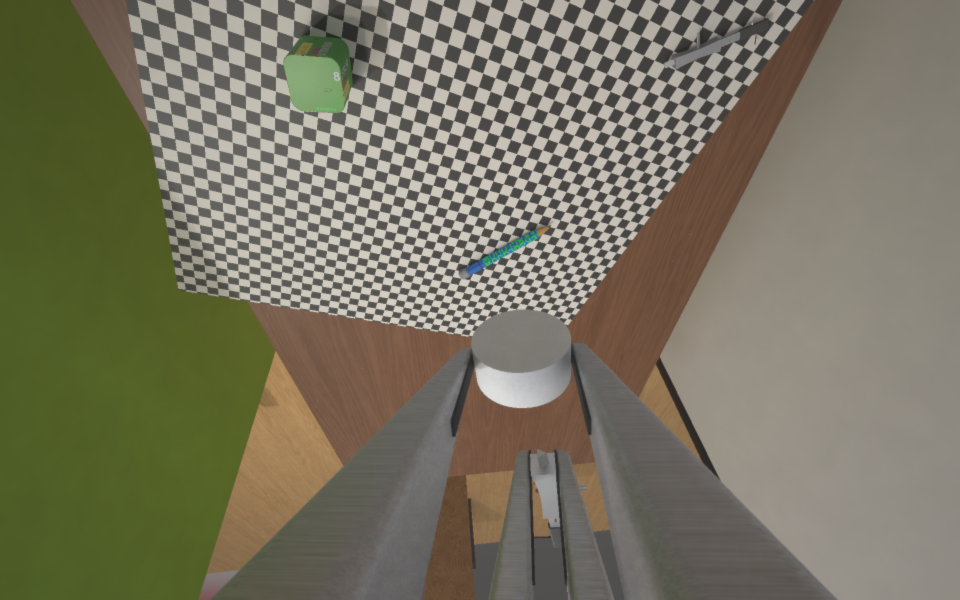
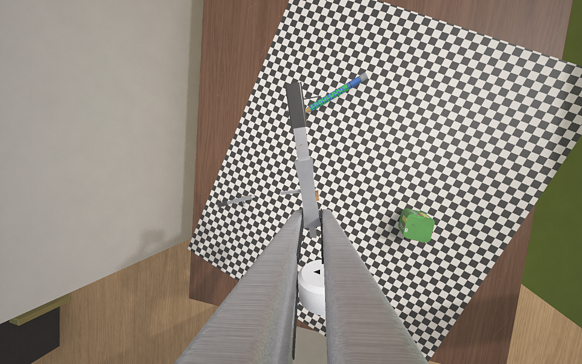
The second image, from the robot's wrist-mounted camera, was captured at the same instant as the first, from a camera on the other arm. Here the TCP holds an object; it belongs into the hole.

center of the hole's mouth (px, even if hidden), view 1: (533, 375)
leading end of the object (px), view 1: (540, 453)
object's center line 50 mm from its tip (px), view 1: (555, 519)
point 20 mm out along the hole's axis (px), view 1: (536, 418)
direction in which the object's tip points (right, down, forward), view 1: [-0.22, -0.77, -0.60]
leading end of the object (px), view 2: (314, 237)
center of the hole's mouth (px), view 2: (317, 271)
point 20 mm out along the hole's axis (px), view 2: (316, 240)
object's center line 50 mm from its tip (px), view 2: (300, 138)
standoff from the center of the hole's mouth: 27 mm
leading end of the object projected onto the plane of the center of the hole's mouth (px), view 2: (316, 282)
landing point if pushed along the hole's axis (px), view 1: (536, 396)
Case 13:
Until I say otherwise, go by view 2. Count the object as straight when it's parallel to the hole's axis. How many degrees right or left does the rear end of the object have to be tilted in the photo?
5° right.
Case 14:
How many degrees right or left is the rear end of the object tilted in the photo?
5° left.
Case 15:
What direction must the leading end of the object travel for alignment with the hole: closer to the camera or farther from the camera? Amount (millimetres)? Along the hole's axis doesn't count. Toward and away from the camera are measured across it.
farther, 9 mm
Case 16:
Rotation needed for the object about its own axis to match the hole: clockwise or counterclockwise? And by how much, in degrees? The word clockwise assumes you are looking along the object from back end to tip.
Hard to tell from this view: somewhere between 11° clockwise and 17° counterclockwise. A closer look or another angle would help.
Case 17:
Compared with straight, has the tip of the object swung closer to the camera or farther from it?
closer
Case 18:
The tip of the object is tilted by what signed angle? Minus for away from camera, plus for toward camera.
+5°
